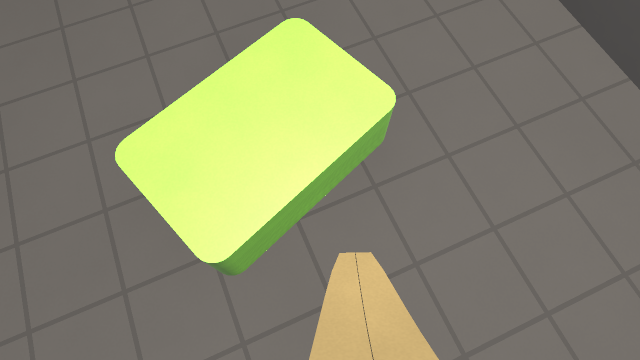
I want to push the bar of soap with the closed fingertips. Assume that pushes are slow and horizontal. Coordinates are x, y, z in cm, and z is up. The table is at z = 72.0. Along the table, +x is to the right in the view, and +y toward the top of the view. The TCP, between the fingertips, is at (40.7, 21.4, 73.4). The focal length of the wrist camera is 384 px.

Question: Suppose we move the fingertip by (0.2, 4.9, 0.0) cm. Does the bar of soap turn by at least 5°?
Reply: Yes.

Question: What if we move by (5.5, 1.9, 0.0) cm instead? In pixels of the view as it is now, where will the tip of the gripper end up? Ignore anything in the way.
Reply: (518, 205)
